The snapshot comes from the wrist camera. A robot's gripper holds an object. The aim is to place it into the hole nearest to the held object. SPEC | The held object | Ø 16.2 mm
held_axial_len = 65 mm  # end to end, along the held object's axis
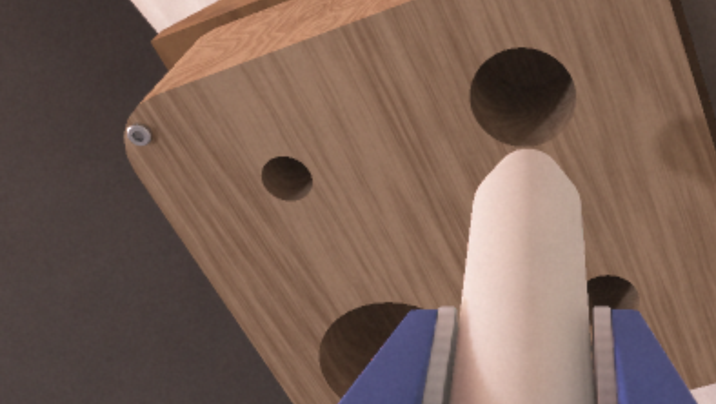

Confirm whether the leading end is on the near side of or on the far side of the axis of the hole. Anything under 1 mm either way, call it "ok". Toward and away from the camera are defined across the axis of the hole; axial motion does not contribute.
far side
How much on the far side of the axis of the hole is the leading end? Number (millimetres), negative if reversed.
3.3
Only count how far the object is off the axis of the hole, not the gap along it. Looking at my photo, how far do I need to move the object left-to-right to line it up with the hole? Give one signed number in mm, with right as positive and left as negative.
-1.7 mm
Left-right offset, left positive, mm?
-1.7 mm
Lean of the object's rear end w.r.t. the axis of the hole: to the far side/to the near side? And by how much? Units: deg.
1 degree to the far side
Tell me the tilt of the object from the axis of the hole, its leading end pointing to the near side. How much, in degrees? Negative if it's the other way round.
1
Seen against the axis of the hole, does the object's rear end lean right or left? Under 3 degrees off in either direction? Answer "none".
none
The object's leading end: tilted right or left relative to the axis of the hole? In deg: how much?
1 degree left
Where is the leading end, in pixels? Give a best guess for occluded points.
(528, 178)
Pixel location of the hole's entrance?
(523, 98)
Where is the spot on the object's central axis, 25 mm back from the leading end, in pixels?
(525, 268)
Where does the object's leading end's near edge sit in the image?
(530, 148)
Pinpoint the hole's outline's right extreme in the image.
(576, 102)
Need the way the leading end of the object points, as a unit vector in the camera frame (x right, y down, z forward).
[-0.01, -0.55, 0.84]
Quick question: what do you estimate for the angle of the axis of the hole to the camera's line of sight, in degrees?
24
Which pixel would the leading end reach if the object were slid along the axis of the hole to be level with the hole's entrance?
(531, 116)
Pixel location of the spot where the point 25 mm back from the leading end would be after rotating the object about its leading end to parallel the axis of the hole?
(523, 266)
